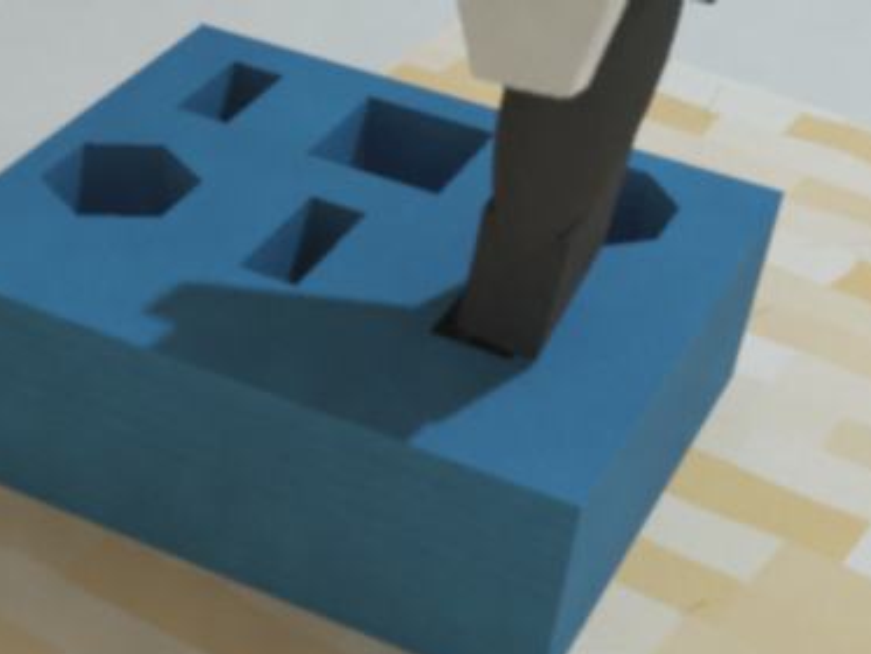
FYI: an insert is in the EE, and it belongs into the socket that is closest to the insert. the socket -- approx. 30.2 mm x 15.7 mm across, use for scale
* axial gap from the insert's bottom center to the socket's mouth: 4.2 mm
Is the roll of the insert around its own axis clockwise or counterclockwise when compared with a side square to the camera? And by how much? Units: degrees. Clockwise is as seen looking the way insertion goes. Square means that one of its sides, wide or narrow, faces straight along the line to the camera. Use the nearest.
12 deg clockwise
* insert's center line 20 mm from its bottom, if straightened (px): (546, 193)
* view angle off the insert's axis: 43 deg
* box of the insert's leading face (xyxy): [459, 227, 596, 361]
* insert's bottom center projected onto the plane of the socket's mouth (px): (525, 312)
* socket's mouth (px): (502, 304)
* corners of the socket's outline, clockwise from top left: (495, 253), (573, 278), (510, 360), (428, 332)
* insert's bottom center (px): (528, 292)
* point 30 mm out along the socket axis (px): (527, 155)
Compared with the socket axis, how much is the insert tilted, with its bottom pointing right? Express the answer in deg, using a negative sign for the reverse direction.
-3
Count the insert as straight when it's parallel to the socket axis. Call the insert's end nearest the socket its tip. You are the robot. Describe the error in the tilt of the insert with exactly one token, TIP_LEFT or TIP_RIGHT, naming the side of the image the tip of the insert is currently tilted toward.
TIP_LEFT
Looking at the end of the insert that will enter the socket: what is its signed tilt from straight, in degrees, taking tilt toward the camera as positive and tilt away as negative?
-14°
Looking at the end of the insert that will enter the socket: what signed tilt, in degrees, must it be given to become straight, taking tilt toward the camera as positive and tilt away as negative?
14°
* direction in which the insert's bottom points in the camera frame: [-0.05, 0.54, 0.84]
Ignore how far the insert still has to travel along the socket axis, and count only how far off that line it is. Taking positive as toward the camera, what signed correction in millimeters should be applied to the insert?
-1.3 mm
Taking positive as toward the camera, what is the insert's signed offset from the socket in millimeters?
+1.3 mm
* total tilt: 15 deg
